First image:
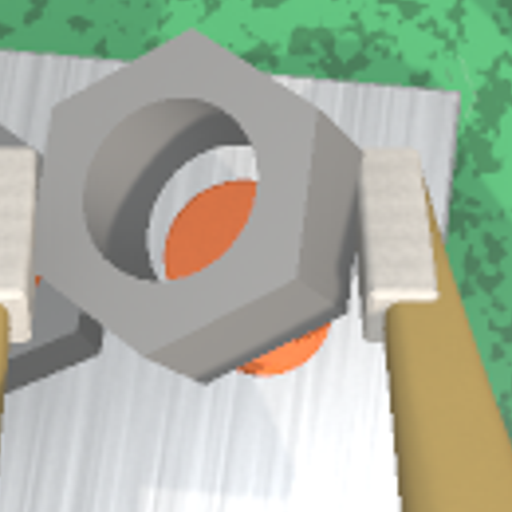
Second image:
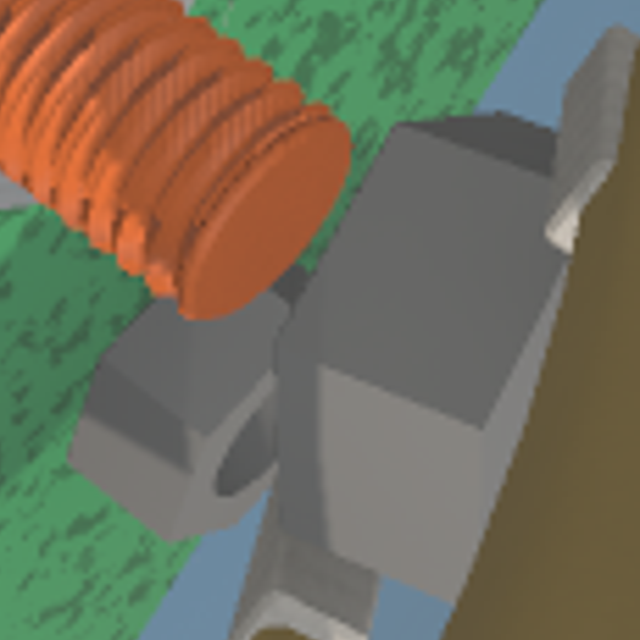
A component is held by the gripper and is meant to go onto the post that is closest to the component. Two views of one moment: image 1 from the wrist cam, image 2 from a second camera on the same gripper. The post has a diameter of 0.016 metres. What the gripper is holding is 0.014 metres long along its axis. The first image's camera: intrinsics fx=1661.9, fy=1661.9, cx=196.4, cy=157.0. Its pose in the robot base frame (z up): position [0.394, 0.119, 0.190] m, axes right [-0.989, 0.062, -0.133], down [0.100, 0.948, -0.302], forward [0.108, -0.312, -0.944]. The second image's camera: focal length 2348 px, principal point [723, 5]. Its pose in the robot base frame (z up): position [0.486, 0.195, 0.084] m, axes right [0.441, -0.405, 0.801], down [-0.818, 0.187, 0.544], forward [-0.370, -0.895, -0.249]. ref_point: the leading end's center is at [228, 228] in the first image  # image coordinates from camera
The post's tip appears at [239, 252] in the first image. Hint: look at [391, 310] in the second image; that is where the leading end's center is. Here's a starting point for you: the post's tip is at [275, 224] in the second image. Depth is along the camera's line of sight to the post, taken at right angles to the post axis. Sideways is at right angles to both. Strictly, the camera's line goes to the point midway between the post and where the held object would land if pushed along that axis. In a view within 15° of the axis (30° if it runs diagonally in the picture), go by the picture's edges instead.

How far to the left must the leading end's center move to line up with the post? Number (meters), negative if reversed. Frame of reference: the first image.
-0.0001

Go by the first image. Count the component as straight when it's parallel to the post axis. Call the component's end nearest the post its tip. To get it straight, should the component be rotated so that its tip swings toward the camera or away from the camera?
Away from the camera

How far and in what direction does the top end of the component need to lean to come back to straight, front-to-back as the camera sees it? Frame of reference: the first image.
7.1° toward the camera

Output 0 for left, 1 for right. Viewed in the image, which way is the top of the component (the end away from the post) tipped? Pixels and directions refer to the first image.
0

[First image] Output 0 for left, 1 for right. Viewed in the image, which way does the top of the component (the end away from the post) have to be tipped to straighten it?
1

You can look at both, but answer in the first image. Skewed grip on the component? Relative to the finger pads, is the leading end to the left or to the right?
right
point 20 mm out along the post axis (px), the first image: [215, 196]
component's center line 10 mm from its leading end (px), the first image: [185, 199]
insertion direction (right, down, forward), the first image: [0.13, 0.30, 0.94]
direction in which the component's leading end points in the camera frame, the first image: [0.40, 0.30, 0.87]
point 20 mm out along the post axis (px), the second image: [523, 409]
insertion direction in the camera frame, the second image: [-0.80, -0.54, 0.25]
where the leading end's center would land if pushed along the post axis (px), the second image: [274, 223]
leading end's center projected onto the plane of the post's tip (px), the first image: [239, 254]

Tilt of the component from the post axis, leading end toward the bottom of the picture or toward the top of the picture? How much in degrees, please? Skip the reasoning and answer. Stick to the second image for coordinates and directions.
14.0° down

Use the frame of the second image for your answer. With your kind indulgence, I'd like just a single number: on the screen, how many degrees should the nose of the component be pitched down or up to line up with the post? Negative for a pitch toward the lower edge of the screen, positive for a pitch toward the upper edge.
+14.0°
